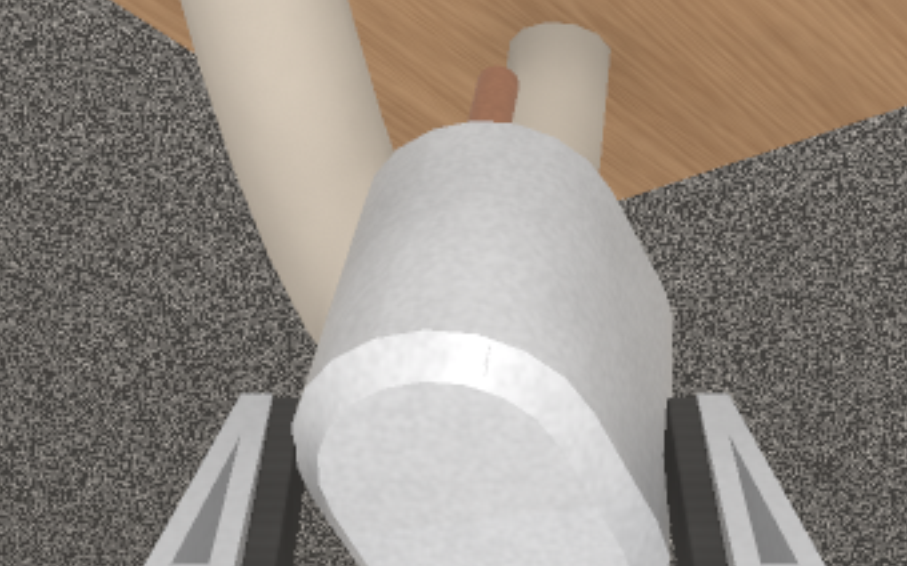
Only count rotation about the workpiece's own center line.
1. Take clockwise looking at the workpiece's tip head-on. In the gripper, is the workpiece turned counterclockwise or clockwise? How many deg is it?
Clockwise, 26.7°
